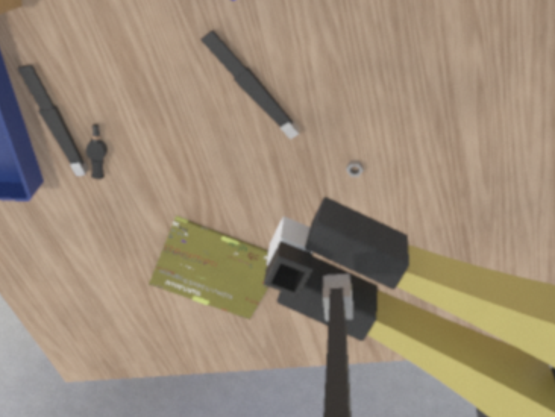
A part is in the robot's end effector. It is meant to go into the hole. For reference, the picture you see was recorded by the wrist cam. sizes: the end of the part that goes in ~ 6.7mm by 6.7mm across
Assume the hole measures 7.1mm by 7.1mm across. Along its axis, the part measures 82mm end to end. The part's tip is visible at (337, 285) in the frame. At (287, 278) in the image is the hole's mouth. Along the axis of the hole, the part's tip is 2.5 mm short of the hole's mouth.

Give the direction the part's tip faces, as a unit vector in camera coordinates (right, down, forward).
[0.01, -0.38, 0.92]
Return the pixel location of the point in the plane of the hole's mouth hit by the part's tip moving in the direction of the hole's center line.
(337, 279)
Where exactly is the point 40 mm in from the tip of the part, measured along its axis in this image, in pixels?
(338, 398)
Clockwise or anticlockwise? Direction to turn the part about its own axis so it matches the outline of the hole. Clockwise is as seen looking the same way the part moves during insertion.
Clockwise
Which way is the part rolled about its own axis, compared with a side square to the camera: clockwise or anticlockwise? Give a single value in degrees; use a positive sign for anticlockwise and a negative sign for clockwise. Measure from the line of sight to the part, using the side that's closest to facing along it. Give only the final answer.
5
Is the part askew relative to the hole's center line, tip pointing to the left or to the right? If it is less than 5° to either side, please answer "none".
none
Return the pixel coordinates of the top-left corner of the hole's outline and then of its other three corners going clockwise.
(280, 262), (305, 272), (294, 292), (270, 283)
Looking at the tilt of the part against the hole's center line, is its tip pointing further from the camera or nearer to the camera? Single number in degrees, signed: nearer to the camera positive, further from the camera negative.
-1
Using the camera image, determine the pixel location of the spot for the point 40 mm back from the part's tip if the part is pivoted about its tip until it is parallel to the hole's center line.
(340, 401)
